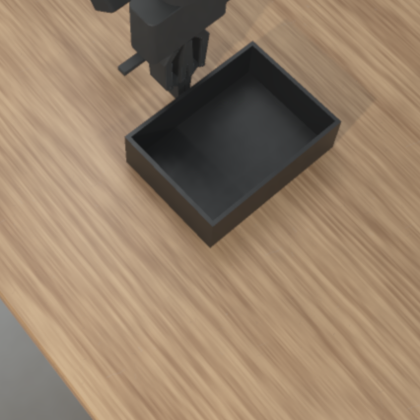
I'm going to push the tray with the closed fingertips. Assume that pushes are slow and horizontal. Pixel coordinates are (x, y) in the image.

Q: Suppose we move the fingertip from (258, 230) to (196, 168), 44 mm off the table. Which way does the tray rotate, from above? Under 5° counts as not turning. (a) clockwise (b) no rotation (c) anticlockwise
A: a
